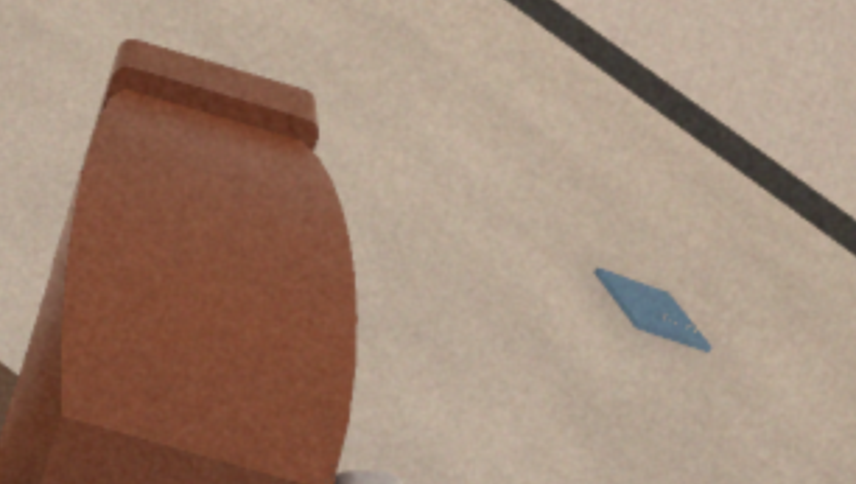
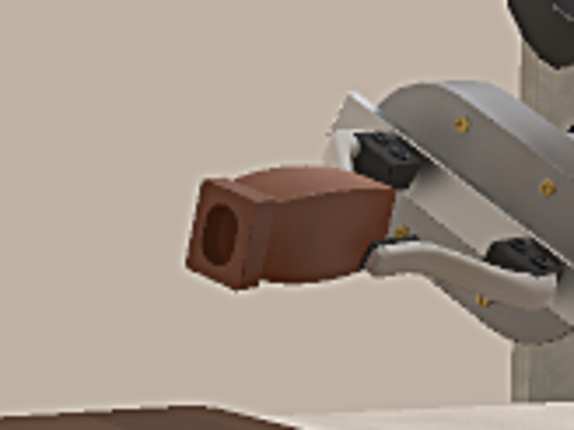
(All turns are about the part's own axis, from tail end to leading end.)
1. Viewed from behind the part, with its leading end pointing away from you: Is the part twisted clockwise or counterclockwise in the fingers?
clockwise

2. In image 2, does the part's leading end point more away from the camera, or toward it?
toward

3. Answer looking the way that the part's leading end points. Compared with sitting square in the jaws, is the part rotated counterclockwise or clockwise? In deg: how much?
clockwise, 17°

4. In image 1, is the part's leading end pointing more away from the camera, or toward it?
away
